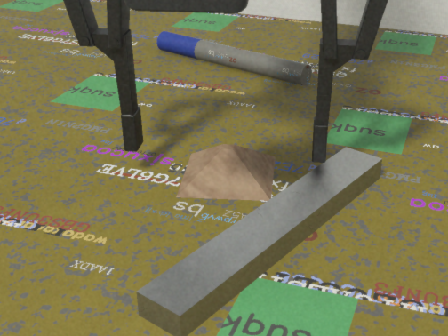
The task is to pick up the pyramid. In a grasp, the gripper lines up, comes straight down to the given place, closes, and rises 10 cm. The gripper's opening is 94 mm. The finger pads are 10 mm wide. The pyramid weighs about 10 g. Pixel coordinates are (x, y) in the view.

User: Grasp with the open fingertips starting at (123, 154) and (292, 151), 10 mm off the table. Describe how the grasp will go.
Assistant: It slips out of the fingers as they lift.
